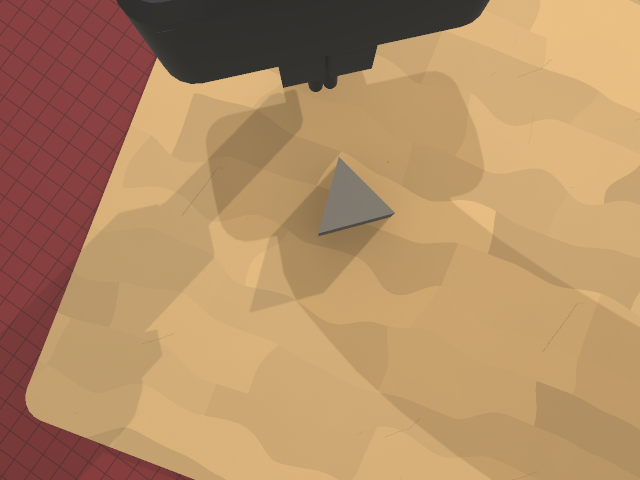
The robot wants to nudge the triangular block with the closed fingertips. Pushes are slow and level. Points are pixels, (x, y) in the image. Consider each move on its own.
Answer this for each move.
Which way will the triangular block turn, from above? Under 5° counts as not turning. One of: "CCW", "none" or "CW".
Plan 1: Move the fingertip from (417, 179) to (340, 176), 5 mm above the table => CCW
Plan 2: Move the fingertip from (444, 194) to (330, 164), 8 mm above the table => CCW
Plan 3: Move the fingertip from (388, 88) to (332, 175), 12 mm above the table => CCW
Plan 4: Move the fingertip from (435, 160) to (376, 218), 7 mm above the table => CW
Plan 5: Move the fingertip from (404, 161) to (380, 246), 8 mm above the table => CW
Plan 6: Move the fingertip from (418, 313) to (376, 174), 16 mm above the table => CCW
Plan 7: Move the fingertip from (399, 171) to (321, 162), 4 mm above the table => CCW
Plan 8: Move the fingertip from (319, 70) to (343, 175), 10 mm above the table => none
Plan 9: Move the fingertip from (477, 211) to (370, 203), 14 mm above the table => CW
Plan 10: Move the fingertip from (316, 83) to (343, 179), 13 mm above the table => none
